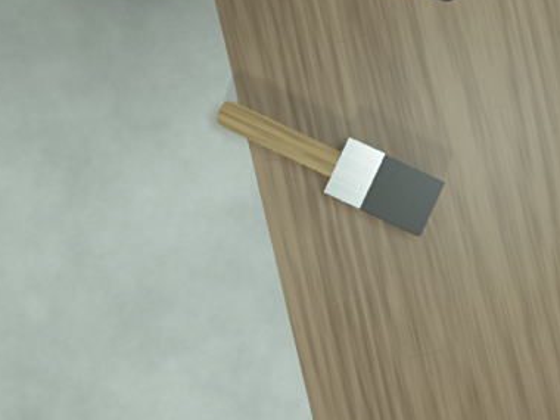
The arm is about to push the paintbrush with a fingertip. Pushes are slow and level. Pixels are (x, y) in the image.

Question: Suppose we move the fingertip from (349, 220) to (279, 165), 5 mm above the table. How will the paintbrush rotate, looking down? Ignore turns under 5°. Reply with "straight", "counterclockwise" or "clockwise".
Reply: straight
